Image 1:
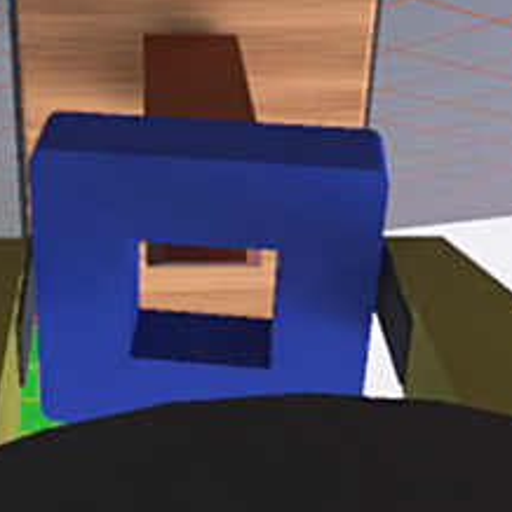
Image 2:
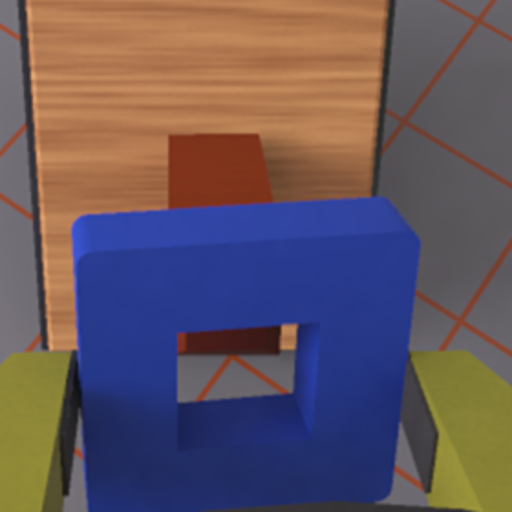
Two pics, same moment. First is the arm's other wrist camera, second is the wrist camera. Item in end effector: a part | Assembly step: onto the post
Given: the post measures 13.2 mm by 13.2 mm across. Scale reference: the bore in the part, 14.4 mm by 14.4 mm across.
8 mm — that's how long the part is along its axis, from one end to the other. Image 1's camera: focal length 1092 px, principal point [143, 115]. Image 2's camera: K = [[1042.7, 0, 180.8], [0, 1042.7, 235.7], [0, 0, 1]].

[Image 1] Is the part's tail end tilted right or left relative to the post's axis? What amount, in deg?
Left, 8°
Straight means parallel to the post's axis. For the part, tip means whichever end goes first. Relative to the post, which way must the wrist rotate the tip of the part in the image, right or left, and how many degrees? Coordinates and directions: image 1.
Left, 8 degrees
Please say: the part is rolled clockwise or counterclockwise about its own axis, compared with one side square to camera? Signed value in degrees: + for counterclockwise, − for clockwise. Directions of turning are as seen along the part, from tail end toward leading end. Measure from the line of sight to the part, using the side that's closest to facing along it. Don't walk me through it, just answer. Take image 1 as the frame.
+4
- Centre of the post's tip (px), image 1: [206, 228]
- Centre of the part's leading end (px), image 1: [207, 258]
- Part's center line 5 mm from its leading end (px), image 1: [203, 285]
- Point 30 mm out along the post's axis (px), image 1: [228, 418]
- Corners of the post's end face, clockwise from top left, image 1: [165, 192], [250, 192], [246, 262], [164, 263]
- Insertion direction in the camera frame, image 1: [-0.01, -0.45, 0.89]
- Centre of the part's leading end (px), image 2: [231, 343]
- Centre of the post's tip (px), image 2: [226, 316]
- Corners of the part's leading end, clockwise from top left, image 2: [70, 214], [393, 194], [367, 453], [83, 479]
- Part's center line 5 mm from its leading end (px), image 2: [240, 369]
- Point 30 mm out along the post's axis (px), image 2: [243, 493]
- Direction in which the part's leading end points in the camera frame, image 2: [-0.15, -0.44, 0.89]
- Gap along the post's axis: 5.7 mm
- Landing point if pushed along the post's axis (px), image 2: [228, 316]
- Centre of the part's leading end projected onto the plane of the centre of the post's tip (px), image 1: [203, 228]
